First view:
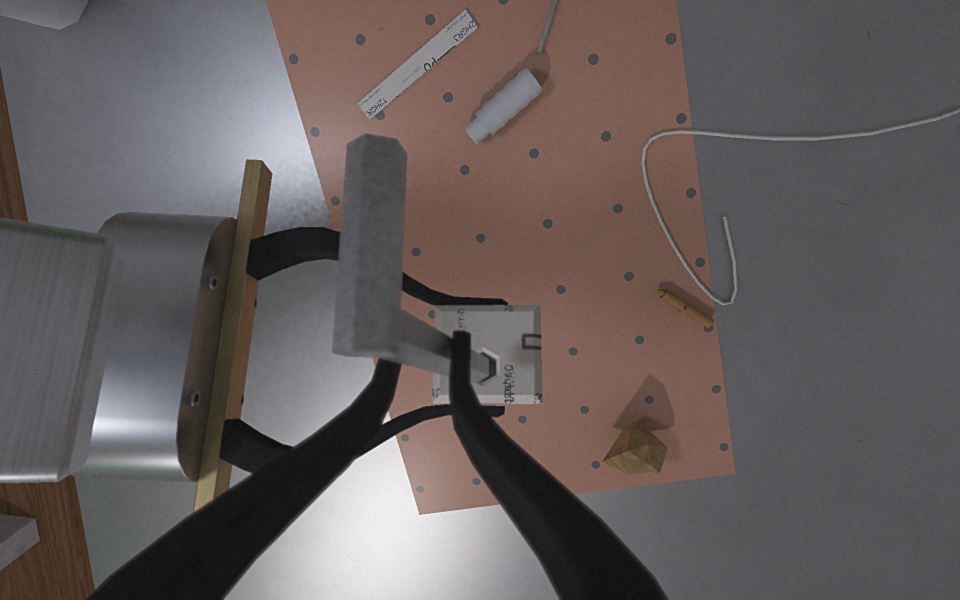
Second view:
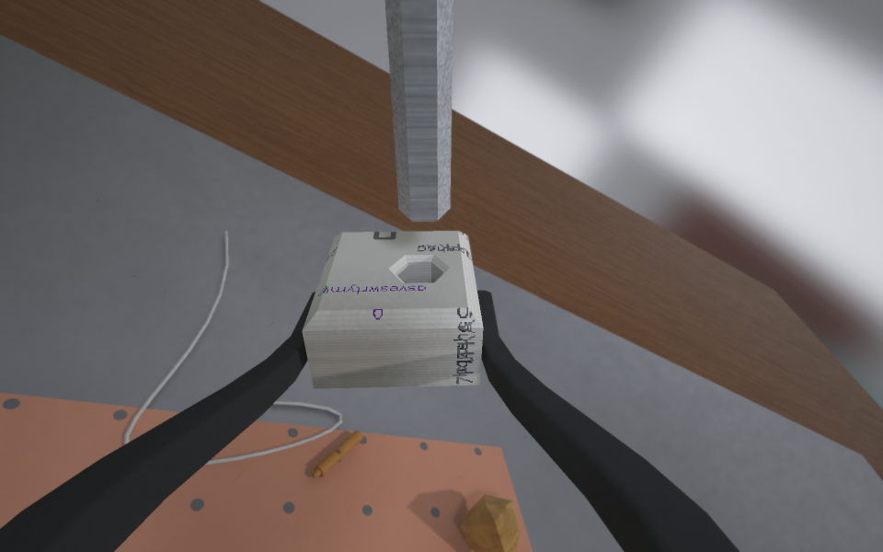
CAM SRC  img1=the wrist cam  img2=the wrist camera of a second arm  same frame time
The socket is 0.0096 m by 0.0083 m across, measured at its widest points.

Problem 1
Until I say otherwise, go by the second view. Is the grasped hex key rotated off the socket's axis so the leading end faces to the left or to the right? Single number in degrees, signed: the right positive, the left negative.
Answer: 0

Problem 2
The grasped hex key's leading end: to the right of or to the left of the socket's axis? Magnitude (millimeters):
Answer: right, 1 mm

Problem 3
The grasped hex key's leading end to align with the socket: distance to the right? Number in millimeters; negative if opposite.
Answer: -1

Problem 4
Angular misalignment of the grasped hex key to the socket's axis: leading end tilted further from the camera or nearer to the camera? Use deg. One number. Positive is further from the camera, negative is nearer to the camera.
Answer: 8

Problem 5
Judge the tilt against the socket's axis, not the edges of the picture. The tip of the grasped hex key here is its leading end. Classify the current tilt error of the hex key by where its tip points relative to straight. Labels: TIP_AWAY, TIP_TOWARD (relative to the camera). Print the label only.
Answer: TIP_AWAY

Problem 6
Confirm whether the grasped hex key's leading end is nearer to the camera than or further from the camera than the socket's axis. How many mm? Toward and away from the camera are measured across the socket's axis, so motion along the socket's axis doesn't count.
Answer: nearer, 1 mm

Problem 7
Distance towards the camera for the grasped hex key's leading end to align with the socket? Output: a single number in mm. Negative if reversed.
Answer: -1

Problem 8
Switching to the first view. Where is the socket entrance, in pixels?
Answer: [482, 366]

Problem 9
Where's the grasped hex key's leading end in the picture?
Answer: [475, 367]

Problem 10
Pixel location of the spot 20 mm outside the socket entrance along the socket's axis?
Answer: [479, 360]

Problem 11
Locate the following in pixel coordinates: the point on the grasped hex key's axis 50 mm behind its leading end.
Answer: [422, 345]

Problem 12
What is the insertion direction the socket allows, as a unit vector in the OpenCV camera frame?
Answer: [0.05, 0.21, 0.98]

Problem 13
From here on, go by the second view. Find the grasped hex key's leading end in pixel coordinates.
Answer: [424, 210]

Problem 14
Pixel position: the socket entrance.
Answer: [419, 268]

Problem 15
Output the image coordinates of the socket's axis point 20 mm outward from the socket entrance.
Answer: [416, 169]

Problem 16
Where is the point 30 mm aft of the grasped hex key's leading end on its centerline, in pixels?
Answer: [419, 24]

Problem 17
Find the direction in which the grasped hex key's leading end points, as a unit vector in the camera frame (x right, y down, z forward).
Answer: [0.00, 0.76, 0.65]

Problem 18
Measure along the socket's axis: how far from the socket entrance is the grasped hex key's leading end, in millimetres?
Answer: 13 mm

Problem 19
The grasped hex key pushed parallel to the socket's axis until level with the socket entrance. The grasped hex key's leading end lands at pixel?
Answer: [425, 272]

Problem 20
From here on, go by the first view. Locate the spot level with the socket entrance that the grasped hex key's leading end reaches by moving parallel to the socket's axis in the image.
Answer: [478, 370]
